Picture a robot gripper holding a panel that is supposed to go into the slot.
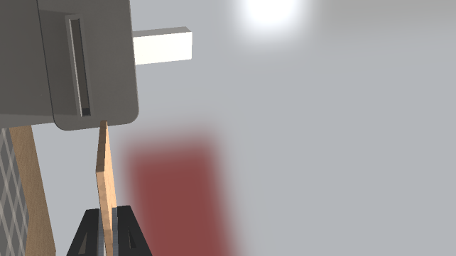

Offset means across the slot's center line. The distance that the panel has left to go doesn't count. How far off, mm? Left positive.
-10.4 mm
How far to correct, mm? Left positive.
10.4 mm
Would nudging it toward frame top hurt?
No
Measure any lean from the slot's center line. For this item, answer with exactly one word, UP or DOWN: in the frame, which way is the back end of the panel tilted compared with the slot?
DOWN
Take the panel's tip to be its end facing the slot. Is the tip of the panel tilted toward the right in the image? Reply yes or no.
yes
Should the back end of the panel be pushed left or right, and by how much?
Right, 4.8°
